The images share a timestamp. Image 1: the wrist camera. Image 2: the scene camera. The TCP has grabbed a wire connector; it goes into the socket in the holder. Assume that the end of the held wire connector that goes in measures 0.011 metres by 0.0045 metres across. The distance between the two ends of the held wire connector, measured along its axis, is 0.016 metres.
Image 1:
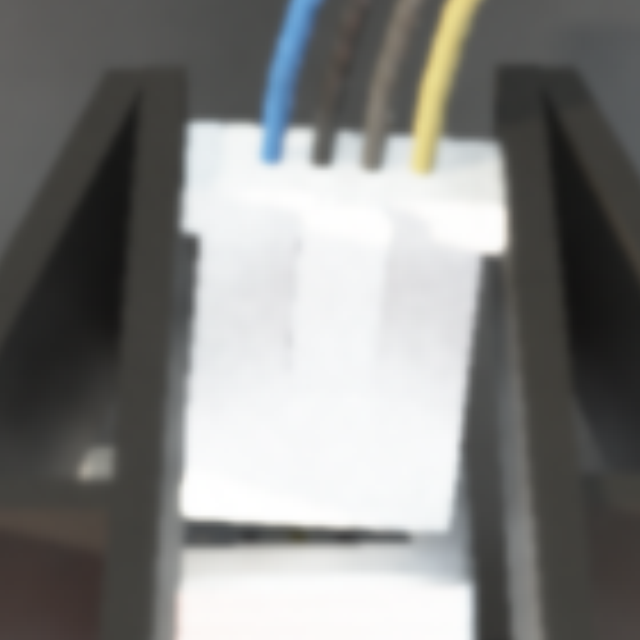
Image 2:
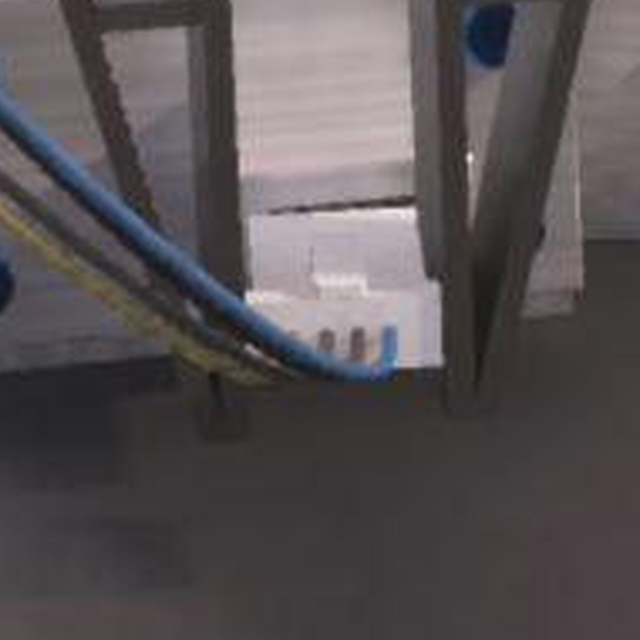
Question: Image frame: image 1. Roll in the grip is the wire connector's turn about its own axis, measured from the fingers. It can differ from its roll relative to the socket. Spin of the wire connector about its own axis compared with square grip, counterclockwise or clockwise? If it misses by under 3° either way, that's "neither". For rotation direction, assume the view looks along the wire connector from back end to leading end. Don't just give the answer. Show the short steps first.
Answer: Across its leading end, its midline runs from [181, 486] to [445, 503]
Square in the fingers, that would run from [181, 486] to [445, 503]
So it's rolled about 0°
Answer: neither

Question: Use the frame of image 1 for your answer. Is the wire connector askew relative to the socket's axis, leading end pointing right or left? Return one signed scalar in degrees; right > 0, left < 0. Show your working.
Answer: Leading end at [313, 495]
10 mm back along its center line: [333, 293]
If it were straight, that would be at [310, 296]
The difference has a component of 22.7 px right
At about 24.87 px/mm, that's 22.7 / 24.87 = 0.9 mm
Its back end leans asin(0.9 / 10) = 5° that way, so its leading end points left
Answer: -5
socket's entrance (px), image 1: [273, 509]
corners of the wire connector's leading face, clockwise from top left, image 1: [182, 454], [443, 471], [446, 536], [179, 518]
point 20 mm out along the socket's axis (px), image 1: [265, 101]
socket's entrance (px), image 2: [356, 235]
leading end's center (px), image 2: [332, 241]
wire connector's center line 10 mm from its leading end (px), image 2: [338, 298]
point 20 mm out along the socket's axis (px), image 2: [398, 340]
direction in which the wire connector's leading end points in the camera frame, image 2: [-0.15, -0.34, 0.93]
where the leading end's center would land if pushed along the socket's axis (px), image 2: [331, 238]
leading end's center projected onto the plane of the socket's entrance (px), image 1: [313, 508]
